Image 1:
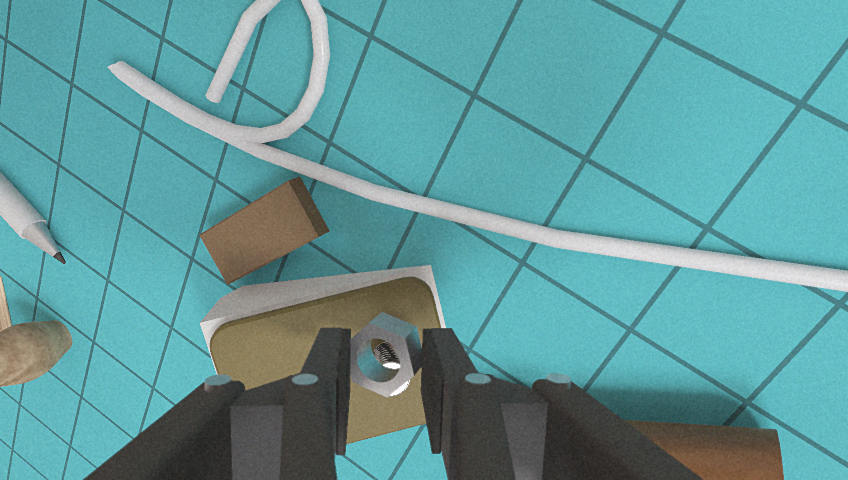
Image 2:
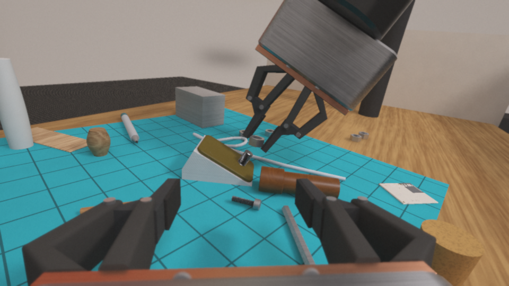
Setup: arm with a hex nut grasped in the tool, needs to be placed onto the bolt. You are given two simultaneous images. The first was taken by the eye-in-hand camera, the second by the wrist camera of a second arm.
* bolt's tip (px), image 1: x=390, y=379
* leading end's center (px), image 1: x=391, y=347
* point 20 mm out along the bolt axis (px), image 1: x=393, y=416
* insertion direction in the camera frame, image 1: [-0.08, -0.20, 0.98]
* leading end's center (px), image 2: x=255, y=144
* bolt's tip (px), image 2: x=249, y=152
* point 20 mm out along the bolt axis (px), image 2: x=260, y=137
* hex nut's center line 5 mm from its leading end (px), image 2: x=256, y=140
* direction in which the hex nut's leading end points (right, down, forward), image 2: [-0.20, 0.94, 0.28]
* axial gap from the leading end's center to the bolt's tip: 0.71 cm
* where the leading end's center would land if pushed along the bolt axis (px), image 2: x=251, y=149
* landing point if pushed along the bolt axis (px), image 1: x=390, y=337
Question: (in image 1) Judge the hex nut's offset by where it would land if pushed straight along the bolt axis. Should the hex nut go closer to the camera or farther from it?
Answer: Farther
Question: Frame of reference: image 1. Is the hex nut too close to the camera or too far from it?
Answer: Too close
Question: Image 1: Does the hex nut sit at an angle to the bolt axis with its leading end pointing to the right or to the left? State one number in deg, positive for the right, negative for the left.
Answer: 23
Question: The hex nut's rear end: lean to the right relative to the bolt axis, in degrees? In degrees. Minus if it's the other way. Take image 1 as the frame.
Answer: -23
